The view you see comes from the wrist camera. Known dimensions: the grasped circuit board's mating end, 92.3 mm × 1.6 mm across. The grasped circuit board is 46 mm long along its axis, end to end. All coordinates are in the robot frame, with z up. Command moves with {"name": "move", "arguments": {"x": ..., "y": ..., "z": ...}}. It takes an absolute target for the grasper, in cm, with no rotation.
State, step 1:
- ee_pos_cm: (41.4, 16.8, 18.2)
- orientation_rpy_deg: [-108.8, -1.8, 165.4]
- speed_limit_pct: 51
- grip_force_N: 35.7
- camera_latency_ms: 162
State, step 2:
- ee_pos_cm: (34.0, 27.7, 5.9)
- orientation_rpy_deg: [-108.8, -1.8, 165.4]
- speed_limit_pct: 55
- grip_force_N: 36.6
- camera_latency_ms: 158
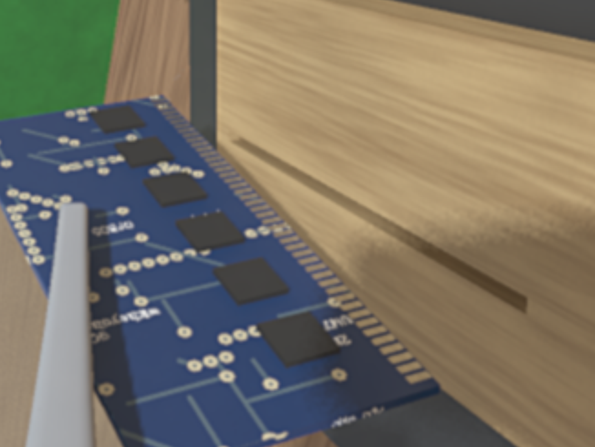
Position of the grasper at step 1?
(41.4, 16.8, 18.2)
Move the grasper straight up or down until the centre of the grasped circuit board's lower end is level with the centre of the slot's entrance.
{"name": "move", "arguments": {"x": 34.0, "y": 27.7, "z": 4.4}}
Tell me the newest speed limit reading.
55%
